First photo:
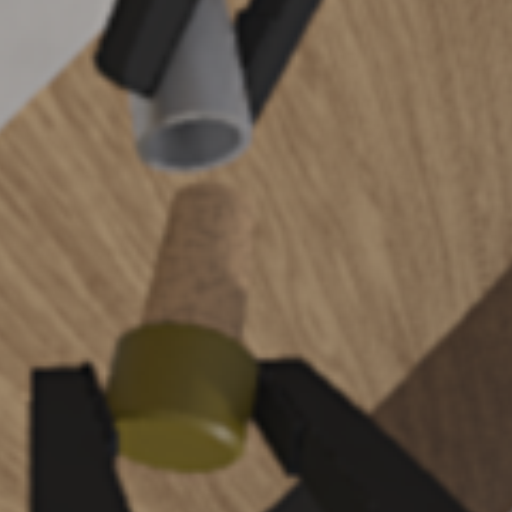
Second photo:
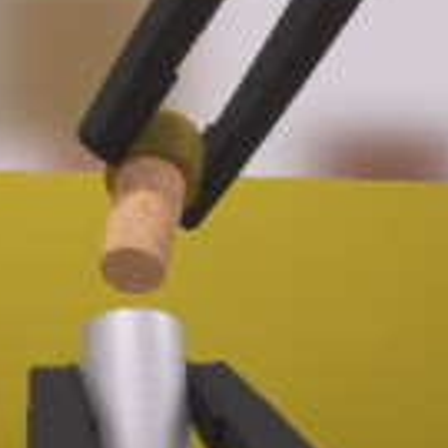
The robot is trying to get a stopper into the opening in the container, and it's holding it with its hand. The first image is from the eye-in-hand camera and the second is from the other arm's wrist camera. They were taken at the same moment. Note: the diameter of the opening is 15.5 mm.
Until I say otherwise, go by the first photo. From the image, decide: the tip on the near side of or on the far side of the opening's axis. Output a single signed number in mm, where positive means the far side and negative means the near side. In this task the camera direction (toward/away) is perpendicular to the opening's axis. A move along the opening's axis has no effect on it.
-1.5

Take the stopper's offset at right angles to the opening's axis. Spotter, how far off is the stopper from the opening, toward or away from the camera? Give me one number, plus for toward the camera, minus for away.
+1.5 mm

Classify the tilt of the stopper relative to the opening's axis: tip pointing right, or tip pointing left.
Right

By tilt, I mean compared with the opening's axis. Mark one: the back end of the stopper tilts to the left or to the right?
left

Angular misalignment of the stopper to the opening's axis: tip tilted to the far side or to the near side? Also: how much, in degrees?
8.9° to the far side

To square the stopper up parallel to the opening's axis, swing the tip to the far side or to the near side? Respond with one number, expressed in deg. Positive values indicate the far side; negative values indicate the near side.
-8.9
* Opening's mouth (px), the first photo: (194, 143)
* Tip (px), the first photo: (213, 206)
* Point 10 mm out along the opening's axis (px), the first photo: (202, 199)
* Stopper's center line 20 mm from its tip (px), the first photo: (193, 320)
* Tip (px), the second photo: (132, 271)
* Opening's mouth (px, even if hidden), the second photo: (131, 334)
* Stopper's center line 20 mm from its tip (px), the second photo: (147, 201)
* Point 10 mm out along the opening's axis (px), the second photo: (128, 287)
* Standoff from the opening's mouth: 12.3 mm
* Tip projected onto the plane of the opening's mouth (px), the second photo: (136, 329)
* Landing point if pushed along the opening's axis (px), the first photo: (202, 137)

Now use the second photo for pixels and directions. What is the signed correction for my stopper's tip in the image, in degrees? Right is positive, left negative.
12.2°

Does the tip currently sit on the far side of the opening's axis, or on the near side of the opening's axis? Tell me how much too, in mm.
1.8 mm to the near side

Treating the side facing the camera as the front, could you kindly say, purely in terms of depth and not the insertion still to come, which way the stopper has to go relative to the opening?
Toward the back
